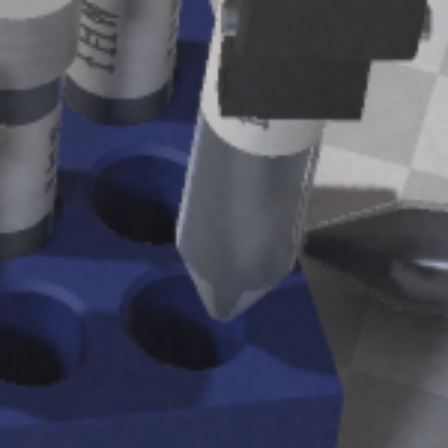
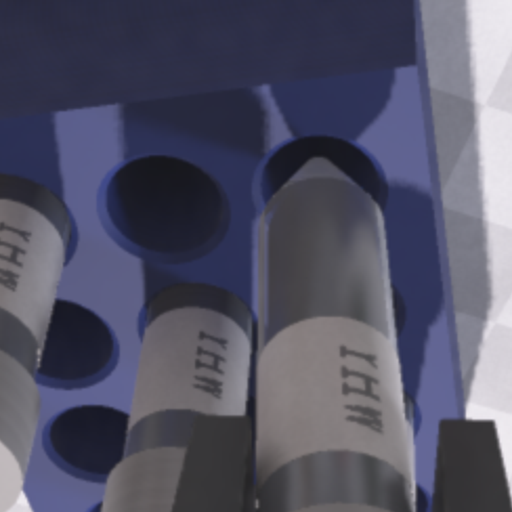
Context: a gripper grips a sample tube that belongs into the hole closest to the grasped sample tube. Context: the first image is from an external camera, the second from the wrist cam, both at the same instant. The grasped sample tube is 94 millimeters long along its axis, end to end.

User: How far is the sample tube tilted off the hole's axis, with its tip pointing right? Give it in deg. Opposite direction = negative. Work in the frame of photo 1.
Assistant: -3

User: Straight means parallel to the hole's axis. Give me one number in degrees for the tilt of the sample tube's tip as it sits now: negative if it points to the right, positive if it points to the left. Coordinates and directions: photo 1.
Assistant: +3°

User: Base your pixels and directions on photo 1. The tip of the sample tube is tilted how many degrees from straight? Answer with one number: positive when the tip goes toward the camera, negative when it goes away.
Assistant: -3°

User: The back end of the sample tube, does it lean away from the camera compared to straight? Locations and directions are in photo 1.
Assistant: No

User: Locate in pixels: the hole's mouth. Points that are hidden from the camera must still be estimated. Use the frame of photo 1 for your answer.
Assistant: (189, 316)

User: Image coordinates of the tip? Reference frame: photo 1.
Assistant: (222, 310)

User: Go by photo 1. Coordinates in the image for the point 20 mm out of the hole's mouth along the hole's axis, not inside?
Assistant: (199, 225)

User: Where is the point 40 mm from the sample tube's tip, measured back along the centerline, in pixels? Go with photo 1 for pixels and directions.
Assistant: (258, 135)

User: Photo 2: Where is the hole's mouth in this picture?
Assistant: (320, 192)

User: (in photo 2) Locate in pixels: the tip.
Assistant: (318, 170)

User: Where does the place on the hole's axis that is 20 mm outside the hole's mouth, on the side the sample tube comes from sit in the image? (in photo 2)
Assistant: (316, 275)

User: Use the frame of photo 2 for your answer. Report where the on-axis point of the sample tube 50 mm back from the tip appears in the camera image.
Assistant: (329, 393)

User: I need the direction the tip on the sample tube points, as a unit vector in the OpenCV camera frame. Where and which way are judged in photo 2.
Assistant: [-0.03, -0.72, 0.70]

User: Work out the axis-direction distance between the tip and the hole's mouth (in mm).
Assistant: 1.3 mm

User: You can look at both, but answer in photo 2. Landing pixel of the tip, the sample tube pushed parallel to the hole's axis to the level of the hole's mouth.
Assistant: (318, 165)

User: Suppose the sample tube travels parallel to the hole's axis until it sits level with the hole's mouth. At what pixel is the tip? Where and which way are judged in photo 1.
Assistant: (221, 316)
